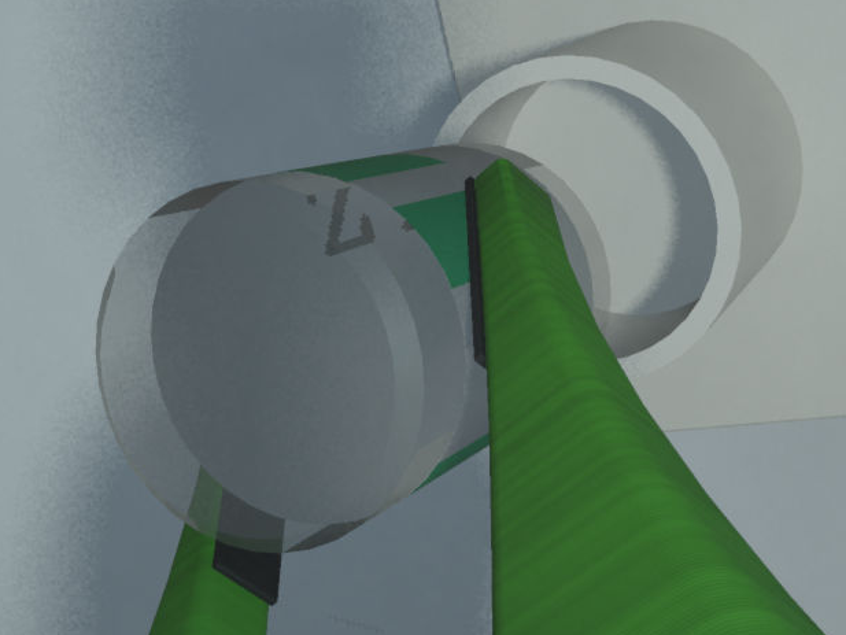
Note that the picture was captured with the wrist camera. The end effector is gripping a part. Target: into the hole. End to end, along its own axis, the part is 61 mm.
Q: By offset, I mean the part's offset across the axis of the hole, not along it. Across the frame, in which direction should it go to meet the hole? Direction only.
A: right
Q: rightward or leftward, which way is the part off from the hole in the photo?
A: leftward
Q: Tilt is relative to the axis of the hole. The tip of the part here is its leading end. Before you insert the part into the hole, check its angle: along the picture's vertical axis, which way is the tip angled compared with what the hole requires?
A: Down
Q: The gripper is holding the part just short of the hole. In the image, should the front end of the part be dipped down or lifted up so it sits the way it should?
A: up
